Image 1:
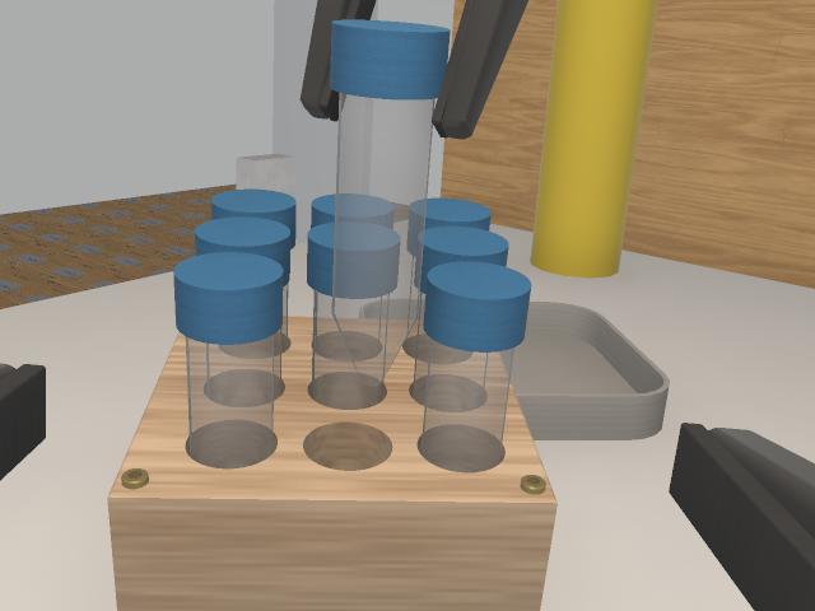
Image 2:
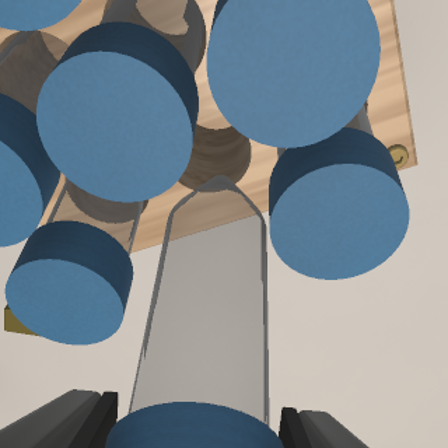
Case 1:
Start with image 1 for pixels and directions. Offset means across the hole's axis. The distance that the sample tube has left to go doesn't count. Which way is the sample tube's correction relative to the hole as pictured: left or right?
Left
